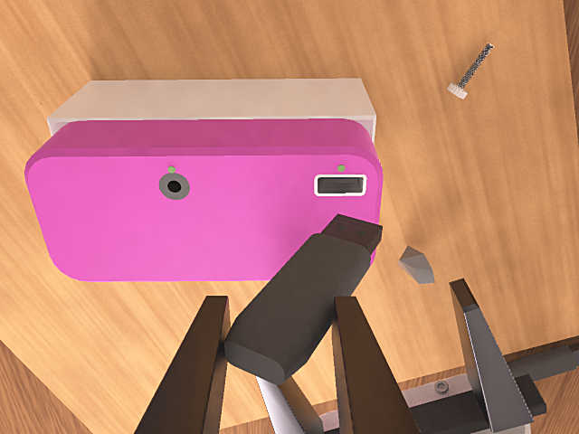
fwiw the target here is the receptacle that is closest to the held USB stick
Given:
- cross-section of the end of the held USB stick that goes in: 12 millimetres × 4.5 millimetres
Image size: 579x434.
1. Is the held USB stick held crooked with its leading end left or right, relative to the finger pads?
Right
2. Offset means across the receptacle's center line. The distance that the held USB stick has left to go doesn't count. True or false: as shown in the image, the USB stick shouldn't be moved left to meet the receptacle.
False
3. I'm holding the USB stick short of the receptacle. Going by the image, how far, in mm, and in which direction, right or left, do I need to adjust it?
2.7 mm, left
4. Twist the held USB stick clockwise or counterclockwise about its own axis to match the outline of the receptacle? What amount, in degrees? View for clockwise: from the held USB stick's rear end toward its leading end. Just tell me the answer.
1 deg counterclockwise
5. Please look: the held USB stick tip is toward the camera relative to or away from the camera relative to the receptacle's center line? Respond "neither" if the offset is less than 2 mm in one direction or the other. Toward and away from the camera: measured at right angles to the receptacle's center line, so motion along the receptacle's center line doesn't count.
Away
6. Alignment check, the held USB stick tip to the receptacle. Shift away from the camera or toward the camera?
Toward
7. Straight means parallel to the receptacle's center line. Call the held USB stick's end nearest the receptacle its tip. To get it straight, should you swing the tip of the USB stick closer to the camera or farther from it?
closer
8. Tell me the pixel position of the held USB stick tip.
(359, 226)
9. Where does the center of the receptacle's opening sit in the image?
(340, 185)
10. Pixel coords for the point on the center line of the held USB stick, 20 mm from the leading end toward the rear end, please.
(325, 270)
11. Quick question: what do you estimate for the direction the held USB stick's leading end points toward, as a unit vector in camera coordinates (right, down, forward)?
[0.48, -0.46, 0.75]
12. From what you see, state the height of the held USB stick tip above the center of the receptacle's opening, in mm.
17.1
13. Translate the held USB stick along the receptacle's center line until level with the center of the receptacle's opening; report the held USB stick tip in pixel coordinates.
(351, 193)
